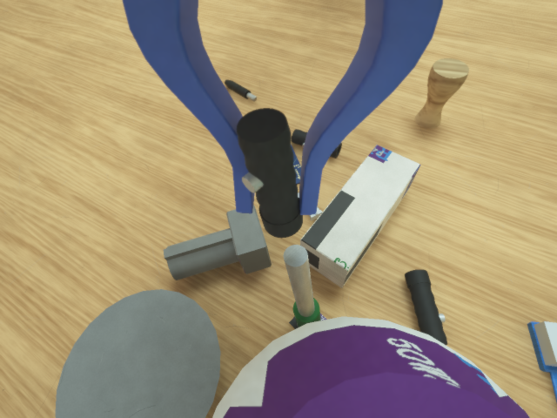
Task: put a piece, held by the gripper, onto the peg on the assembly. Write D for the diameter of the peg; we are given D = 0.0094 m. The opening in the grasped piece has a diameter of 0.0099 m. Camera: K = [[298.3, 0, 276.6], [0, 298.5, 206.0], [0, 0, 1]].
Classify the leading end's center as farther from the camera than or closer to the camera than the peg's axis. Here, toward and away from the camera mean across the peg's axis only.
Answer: Farther
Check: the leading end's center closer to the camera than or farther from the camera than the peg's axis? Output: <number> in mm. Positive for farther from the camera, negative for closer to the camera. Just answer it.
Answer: 5
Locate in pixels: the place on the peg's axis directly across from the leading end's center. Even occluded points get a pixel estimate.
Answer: (290,232)
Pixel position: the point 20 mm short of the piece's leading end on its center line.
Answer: (275,184)
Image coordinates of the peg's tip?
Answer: (295,255)
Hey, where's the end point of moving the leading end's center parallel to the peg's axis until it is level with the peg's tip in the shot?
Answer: (288,244)
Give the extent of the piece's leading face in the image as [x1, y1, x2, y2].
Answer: [263, 204, 303, 238]
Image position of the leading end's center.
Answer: (283,220)
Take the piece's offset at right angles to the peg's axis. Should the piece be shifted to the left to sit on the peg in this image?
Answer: No
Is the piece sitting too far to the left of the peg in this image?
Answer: Yes
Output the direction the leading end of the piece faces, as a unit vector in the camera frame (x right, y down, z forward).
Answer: [0.13, 0.56, 0.82]
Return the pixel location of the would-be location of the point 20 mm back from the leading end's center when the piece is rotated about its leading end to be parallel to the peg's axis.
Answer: (274,183)
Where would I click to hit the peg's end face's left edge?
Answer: (283,258)
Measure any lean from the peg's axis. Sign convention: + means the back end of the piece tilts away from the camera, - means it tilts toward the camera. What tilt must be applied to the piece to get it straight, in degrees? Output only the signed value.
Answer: +1.9
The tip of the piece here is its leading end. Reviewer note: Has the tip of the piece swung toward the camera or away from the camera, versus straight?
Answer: The tip has swung 1.9° away from the camera.
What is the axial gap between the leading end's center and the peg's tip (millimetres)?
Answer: 17
